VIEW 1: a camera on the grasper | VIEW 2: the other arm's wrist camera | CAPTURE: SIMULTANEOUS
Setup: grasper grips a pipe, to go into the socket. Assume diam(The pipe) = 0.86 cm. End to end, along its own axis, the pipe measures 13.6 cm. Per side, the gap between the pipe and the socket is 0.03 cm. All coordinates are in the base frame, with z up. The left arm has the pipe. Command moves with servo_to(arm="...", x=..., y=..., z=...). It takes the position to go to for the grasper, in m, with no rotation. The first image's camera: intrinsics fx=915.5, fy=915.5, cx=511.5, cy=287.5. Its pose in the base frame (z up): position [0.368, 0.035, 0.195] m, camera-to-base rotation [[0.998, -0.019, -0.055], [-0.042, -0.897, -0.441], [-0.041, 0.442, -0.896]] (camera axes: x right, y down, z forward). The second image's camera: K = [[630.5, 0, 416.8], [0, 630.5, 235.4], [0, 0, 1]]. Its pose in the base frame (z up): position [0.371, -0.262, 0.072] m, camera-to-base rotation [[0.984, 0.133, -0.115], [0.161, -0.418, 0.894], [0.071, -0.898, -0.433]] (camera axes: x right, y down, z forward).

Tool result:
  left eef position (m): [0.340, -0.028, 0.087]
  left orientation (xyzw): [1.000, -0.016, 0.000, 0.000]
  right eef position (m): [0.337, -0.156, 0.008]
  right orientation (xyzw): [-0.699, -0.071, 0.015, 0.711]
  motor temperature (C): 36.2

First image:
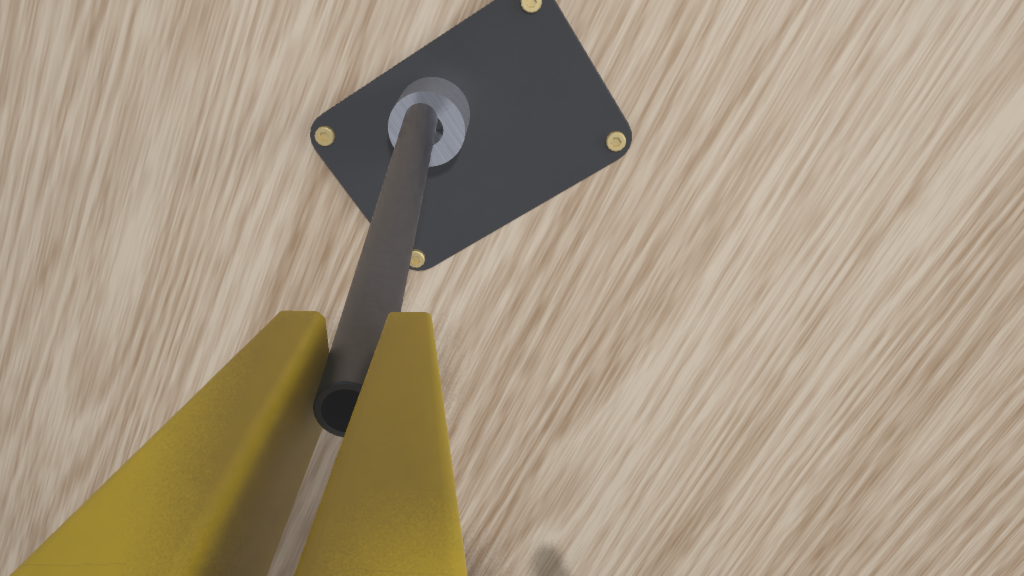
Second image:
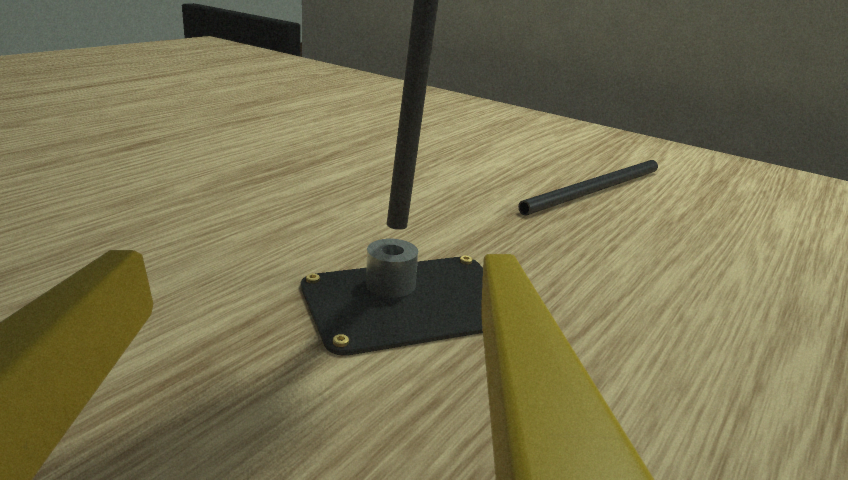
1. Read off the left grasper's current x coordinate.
0.340
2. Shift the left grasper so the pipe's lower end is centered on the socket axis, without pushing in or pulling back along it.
servo_to(arm="left", x=0.340, y=-0.033, z=0.087)
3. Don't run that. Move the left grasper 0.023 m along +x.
servo_to(arm="left", x=0.363, y=-0.028, z=0.087)
